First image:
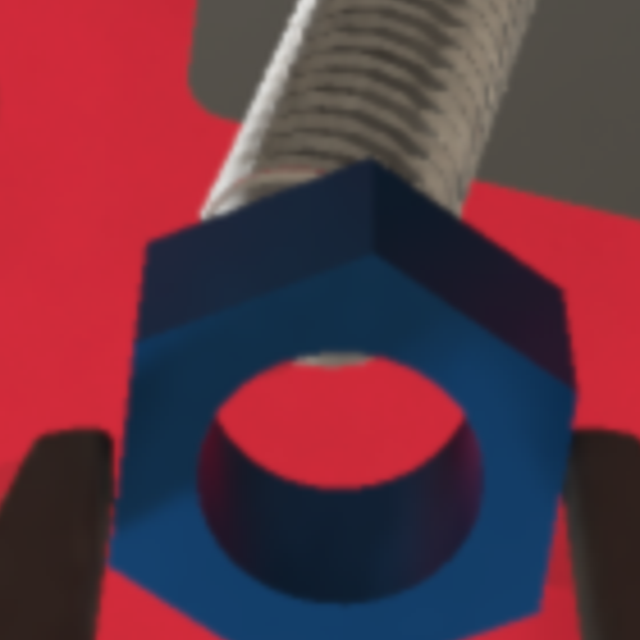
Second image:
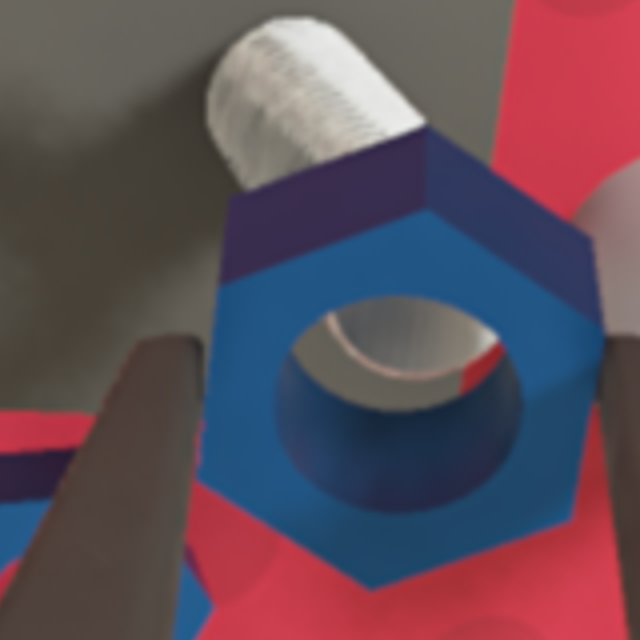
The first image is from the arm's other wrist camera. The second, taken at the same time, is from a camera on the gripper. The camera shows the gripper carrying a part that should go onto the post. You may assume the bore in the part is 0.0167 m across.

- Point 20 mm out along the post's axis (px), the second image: (494, 374)
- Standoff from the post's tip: 8.0 mm
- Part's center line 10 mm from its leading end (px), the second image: (398, 379)
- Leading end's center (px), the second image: (398, 308)
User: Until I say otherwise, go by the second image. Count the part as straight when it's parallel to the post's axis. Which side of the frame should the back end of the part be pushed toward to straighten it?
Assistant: Right
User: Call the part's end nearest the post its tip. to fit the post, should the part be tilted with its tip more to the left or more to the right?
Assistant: left
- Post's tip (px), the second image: (425, 282)
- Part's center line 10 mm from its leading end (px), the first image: (340, 450)
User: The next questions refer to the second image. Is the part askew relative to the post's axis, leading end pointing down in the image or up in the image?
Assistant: Up
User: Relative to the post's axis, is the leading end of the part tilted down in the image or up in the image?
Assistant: Up
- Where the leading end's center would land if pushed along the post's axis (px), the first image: (368, 294)
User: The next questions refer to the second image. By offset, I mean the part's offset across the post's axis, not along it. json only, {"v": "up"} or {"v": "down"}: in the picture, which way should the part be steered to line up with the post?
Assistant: {"v": "down"}
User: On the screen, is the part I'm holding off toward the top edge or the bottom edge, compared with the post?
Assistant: top
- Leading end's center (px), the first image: (340, 370)
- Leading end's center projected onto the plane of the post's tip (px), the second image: (373, 273)
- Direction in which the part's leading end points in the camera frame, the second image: [0.00, -0.39, 0.92]
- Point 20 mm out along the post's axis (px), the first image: (229, 469)
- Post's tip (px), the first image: (309, 274)
